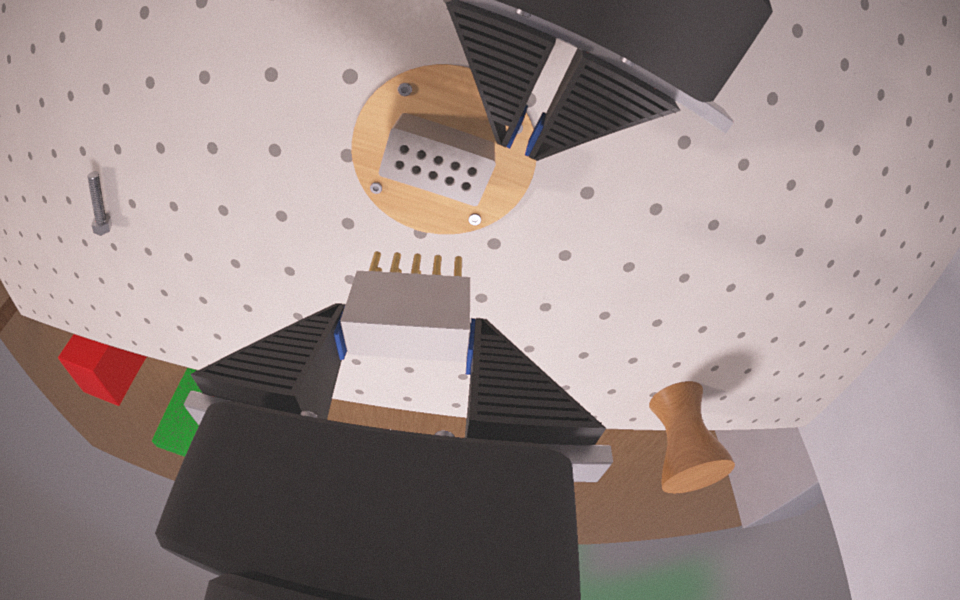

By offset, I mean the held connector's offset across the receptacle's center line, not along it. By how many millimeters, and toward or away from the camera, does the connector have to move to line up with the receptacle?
23.1 mm toward the camera.
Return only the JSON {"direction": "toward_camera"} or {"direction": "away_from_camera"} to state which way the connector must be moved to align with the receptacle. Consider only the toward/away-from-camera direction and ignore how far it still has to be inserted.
{"direction": "toward_camera"}
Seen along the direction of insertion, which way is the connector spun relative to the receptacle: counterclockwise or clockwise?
It's spun counterclockwise.
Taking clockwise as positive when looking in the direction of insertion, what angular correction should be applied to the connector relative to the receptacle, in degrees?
15.6°
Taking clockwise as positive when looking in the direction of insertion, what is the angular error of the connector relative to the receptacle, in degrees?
-15.6°
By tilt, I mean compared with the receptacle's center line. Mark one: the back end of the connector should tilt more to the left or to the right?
left
